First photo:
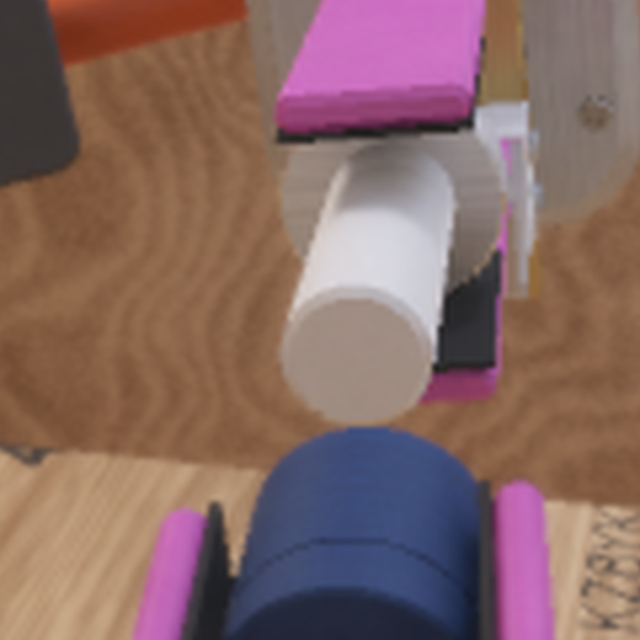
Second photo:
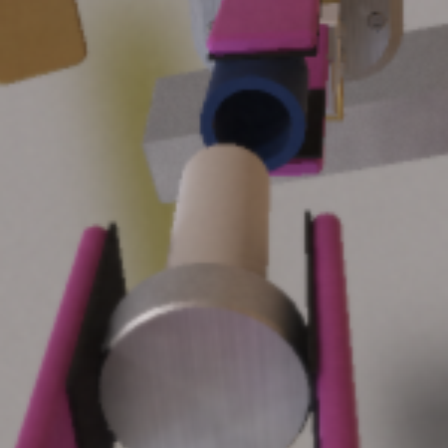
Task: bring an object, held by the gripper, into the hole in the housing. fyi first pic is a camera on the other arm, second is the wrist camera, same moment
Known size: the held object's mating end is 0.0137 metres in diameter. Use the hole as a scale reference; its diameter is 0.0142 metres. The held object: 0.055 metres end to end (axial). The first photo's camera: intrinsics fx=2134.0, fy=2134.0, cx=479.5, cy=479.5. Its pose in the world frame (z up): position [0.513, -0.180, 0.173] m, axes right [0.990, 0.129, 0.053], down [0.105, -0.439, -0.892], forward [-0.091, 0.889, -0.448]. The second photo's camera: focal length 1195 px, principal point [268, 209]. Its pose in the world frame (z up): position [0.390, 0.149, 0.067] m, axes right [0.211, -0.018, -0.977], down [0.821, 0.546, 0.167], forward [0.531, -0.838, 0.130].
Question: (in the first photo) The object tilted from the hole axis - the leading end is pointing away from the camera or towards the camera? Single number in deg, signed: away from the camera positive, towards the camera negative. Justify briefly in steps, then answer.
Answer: Leading end at [355, 360]
50 mm back along its center line: [394, 191]
If it were straight, that would be at [391, 171]
The difference has a component of 19.0 px away from the camera
At about 8.59 px/mm, that's 19.0 / 8.59 = 2.2 mm
Its rear end leans asin(2.2 / 50) = 3° that way, so its leading end points towards the camera
Answer: -3

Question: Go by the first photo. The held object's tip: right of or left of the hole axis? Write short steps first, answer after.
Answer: Leading end at [355, 360], hole at [372, 535]
Gap along the axis ≈ 29.2 mm
Pushed straight in, it lands at [326, 518]
Its miss has a component of 48.0 px left
Scale that way ≈ 12.96 px/mm
Offset = 48.0 / 12.96 = 3.7 mm
Answer: left

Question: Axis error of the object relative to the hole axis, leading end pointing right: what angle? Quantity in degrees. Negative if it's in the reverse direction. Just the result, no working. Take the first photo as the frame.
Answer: -1

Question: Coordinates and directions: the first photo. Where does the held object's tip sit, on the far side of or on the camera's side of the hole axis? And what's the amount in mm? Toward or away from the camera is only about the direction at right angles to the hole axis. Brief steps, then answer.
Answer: The first photo: leading end at [355, 360], hole at [372, 535]
The second photo: leading end at [225, 182], hole at [252, 126]
Let g be the gap along the axis, d the offset away from the first photo's camera, and s the offset to the right in the first photo
s ≈ -3.7 mm
In the first photo it looks 15.2 mm out along the axis: 0.49 g - 0.87 d - 0.02 s = 15.2
In the second photo it looks -2.5 mm across the axis (right is positive): 0.88 d + 0.48 s = -2.5
Solving: g = 29.4 mm, d = -0.8 mm
Answer: camera's side, 0.8 mm

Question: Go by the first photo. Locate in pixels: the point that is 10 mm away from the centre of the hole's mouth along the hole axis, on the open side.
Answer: [381, 475]

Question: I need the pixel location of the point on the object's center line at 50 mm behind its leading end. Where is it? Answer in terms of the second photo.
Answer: [206, 370]

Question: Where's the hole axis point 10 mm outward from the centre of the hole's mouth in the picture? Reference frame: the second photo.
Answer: [248, 149]

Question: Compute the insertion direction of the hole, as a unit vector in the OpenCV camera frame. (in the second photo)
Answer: [0.06, -0.46, 0.89]

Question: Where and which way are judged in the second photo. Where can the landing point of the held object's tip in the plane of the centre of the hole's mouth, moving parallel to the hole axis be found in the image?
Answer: [241, 109]

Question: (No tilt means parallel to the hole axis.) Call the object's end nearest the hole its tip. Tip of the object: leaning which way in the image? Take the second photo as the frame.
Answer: Left
